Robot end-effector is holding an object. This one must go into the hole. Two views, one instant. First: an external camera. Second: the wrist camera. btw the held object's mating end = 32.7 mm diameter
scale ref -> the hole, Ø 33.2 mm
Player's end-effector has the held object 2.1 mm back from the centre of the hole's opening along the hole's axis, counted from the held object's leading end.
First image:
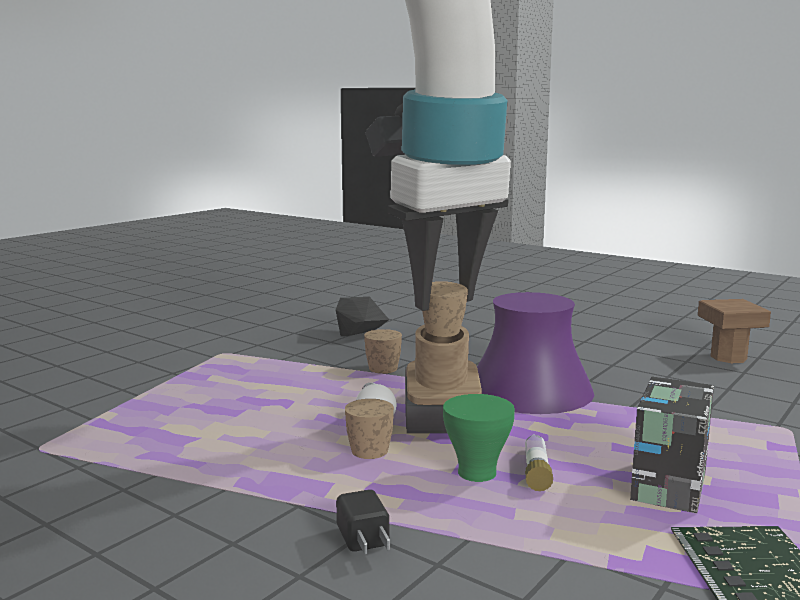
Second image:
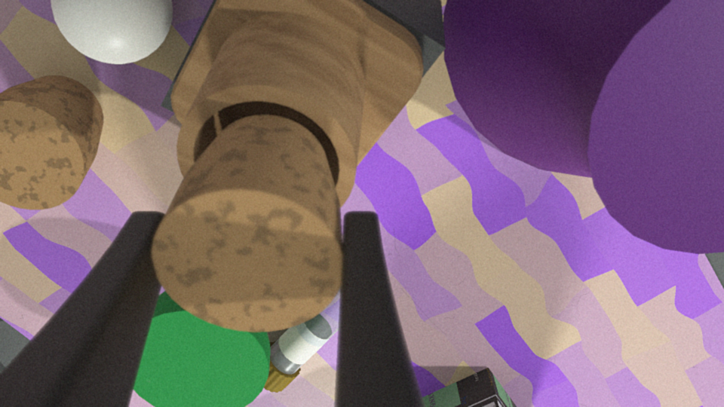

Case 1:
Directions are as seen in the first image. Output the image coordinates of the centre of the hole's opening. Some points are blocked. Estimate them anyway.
[442, 333]
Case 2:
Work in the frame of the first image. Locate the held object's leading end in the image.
[442, 330]
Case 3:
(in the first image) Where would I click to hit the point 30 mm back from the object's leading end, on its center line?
[444, 293]
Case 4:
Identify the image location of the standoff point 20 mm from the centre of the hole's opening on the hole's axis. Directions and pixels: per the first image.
[442, 309]
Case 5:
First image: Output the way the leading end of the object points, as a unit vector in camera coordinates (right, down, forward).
[-0.03, 0.94, 0.34]
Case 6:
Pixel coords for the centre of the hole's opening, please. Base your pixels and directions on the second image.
[266, 165]
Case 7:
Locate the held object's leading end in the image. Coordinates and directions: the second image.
[269, 166]
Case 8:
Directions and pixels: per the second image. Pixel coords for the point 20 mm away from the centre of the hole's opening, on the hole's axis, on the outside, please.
[249, 222]
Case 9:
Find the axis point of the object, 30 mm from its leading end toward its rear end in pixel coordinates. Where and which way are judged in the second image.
[250, 255]
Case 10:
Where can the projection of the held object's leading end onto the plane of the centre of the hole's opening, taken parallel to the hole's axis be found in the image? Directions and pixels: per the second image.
[270, 160]
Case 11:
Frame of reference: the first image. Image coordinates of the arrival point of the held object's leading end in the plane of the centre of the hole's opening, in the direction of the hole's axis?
[442, 332]
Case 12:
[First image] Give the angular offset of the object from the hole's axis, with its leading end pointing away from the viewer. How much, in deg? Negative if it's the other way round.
-4
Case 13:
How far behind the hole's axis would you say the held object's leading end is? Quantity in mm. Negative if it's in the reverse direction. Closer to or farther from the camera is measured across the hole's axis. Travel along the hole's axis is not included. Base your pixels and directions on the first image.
1.6
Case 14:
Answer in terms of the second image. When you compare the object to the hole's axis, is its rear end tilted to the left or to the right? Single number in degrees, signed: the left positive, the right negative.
-3
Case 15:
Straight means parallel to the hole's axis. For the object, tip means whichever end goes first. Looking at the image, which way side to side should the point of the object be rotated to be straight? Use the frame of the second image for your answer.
Right
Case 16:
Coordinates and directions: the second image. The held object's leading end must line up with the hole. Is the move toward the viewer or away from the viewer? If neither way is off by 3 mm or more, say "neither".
neither
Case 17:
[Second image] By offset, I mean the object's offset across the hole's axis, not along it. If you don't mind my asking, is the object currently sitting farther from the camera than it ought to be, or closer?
closer
